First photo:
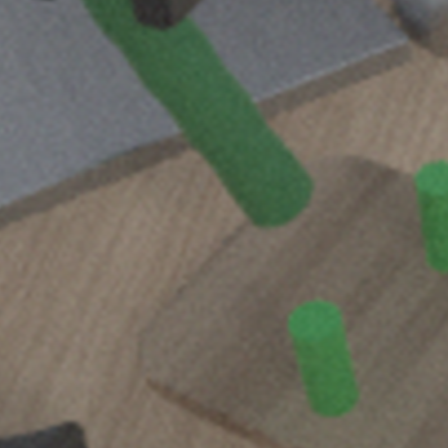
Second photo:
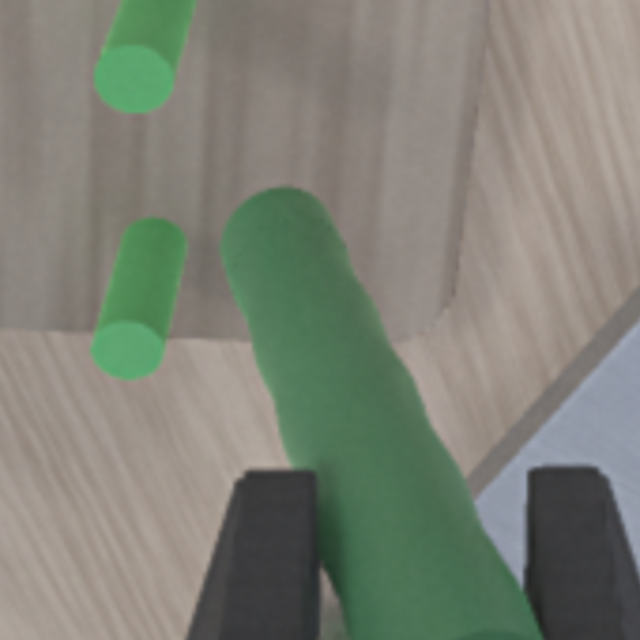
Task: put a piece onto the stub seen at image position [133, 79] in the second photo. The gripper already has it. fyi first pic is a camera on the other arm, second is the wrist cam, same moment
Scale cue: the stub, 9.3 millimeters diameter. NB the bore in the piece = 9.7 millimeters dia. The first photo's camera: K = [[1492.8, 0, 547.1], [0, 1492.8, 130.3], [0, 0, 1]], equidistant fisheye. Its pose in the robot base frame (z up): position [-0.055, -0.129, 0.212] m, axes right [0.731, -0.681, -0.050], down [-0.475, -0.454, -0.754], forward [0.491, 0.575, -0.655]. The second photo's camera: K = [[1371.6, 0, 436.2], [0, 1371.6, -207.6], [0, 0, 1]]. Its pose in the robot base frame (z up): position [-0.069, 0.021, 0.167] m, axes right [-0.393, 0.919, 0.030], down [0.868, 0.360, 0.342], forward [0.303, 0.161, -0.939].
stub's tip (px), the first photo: [314, 320]
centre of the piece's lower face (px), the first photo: [281, 200]
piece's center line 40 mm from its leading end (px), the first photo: [164, 46]
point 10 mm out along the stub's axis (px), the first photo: [305, 279]
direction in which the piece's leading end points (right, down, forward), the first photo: [0.37, 0.65, 0.66]
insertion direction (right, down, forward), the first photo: [0.05, 0.75, 0.65]
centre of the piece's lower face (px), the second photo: [277, 240]
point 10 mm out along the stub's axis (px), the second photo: [117, 128]
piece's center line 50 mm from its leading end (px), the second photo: [388, 506]
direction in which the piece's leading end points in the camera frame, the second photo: [-0.29, -0.14, 0.95]
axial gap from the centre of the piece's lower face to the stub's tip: 6 mm
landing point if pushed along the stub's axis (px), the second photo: [281, 207]
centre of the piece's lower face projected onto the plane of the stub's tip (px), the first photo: [287, 224]
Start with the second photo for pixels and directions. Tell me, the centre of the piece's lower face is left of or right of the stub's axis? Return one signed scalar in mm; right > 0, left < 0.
20
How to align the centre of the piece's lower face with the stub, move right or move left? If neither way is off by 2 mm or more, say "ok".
left
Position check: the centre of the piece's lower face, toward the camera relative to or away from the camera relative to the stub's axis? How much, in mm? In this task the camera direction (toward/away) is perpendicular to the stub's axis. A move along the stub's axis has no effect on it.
away, 14 mm
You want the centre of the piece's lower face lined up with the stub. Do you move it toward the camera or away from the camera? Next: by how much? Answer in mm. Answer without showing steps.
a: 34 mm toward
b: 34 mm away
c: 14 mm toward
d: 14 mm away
c
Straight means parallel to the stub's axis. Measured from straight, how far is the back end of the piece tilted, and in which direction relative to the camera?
15°, toward the camera
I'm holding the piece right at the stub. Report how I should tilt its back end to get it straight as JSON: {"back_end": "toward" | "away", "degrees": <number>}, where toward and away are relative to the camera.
{"back_end": "away", "degrees": 15}
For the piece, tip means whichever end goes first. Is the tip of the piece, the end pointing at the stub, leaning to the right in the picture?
No
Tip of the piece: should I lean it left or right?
Right.
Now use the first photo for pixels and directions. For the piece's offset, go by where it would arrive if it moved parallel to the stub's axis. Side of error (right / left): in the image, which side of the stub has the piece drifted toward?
Left
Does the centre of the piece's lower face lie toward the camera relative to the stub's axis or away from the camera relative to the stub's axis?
away
